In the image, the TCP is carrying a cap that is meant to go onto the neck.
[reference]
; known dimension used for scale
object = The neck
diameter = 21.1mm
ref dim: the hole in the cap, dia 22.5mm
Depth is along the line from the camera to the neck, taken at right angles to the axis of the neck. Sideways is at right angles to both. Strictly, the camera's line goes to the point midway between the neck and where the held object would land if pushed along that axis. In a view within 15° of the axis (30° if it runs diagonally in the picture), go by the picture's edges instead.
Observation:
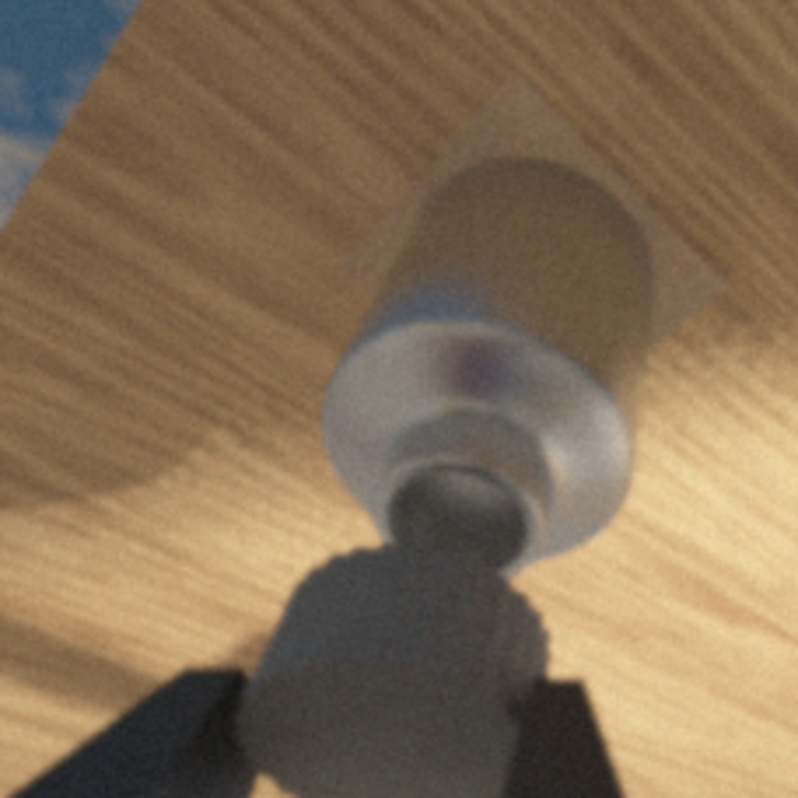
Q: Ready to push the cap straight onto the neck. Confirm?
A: Yes. It's lined up and straight, so push it straight on.
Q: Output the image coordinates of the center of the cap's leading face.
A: (422, 637)
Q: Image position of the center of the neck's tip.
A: (457, 527)
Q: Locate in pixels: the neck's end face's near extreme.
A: (476, 467)
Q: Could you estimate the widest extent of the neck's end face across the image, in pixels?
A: 169 px
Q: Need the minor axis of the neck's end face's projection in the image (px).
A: 118 px
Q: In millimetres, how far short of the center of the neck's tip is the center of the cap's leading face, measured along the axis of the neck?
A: 18.1 mm
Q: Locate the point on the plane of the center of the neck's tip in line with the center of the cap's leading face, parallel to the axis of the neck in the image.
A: (455, 529)
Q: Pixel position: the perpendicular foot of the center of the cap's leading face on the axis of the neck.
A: (424, 636)
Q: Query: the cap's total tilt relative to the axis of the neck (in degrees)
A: 0.1 deg
